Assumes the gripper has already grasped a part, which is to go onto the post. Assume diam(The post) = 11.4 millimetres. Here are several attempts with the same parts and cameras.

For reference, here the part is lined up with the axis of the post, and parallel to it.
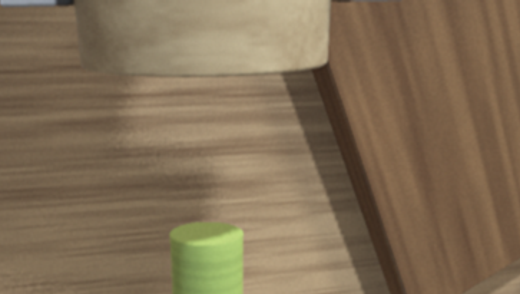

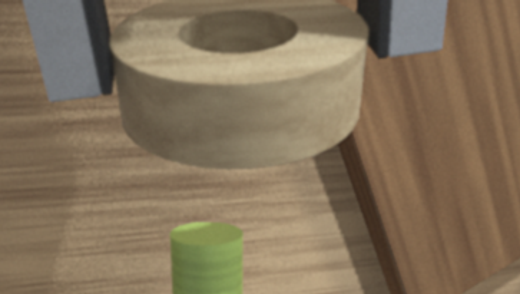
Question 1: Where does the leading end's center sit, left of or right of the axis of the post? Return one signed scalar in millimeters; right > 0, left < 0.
5
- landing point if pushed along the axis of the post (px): [238, 232]
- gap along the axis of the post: 18 mm

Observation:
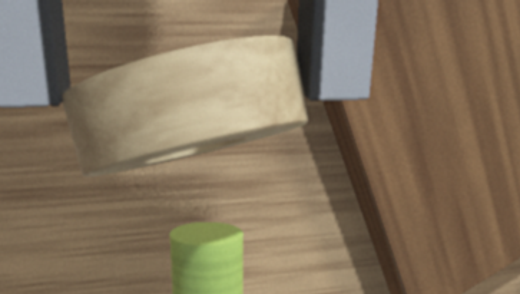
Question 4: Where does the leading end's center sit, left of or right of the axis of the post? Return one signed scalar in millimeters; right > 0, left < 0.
-2
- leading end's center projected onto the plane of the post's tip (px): [196, 232]
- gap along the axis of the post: 12 mm

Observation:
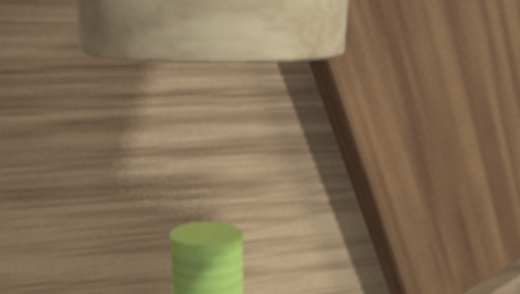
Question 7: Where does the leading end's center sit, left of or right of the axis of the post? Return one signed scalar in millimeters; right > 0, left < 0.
1
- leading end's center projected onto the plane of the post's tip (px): [213, 245]
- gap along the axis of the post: 26 mm

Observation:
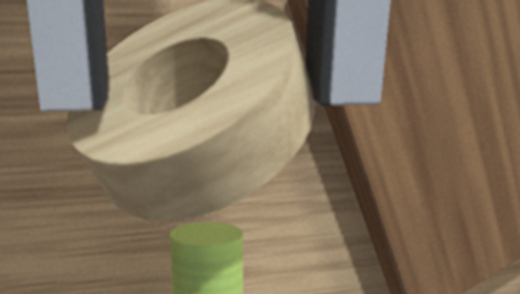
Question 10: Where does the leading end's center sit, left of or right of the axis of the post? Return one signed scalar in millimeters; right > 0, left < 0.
0
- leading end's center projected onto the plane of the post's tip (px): [205, 227]
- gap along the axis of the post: 14 mm
